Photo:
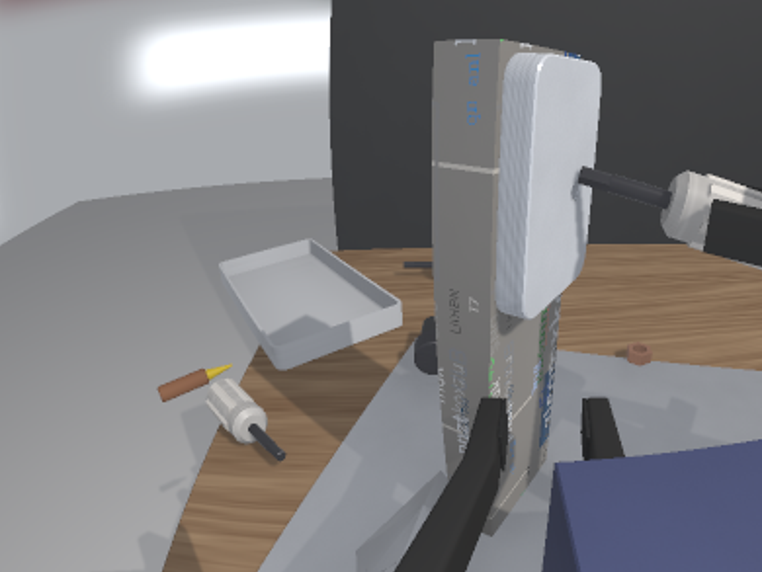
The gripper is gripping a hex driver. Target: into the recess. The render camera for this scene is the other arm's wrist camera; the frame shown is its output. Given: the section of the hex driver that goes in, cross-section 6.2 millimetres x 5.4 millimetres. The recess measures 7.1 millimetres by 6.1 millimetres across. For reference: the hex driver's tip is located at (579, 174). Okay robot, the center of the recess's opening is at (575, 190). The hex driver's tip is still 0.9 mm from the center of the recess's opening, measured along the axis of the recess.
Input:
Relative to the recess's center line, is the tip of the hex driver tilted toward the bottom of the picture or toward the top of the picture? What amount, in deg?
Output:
Up, 6°

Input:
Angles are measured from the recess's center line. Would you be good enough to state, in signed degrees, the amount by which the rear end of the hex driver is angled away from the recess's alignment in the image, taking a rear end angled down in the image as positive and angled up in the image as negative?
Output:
+6°

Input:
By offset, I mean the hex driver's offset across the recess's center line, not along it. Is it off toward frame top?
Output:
Yes

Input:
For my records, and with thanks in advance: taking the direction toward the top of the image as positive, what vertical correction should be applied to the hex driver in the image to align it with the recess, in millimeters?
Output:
-6 mm

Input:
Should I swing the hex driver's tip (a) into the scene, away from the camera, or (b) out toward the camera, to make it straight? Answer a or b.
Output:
a

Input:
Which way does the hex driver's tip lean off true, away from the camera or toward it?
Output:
Toward

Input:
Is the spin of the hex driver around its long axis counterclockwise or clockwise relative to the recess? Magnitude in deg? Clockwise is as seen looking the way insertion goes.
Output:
Hard to tell from this view: probably between 28° clockwise and 20° counterclockwise. I'd look again from closer, or from another side.

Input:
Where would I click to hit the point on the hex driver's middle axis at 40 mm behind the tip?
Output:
(697, 209)

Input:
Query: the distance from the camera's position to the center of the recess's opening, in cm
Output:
15.4 cm
